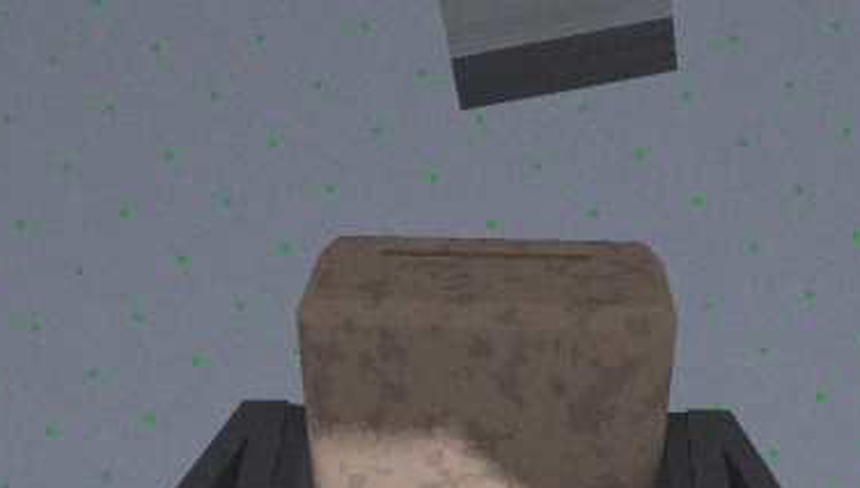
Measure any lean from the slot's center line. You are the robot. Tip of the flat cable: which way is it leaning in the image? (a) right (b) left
a
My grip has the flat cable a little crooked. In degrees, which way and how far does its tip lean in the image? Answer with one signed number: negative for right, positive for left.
-11°
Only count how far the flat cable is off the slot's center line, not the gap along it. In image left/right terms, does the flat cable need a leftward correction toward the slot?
Yes
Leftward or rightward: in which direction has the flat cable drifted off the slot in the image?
Rightward
